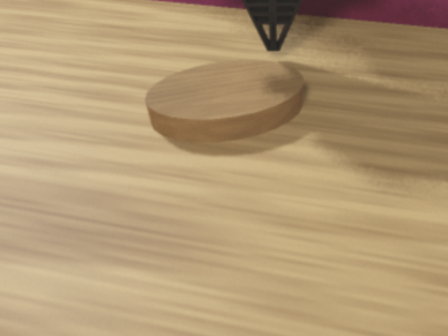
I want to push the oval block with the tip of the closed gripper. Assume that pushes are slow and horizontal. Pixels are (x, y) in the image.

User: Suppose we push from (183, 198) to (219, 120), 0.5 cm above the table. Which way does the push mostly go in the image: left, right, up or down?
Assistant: up

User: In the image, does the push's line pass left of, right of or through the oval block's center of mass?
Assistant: Through it

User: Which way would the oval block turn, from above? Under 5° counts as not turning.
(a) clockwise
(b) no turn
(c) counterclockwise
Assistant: b
